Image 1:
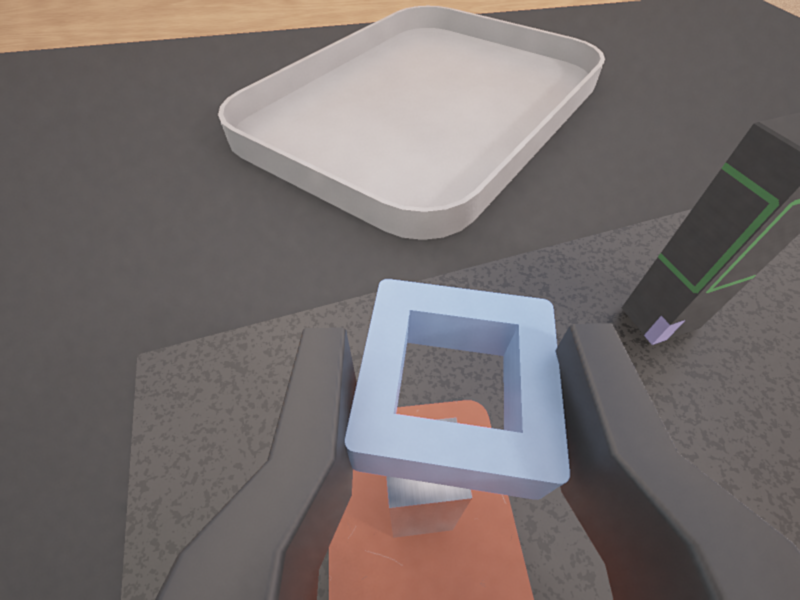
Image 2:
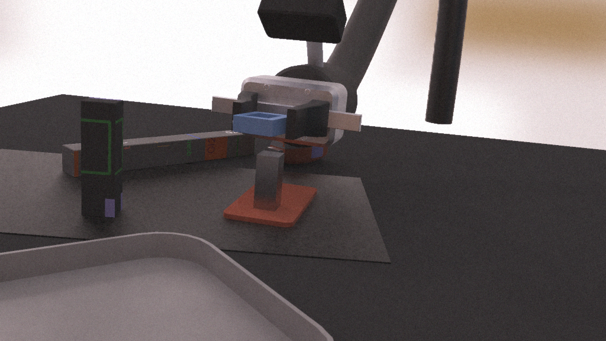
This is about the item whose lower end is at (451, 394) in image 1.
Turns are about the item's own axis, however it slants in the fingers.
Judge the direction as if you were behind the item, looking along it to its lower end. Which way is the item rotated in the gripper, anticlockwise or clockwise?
Clockwise
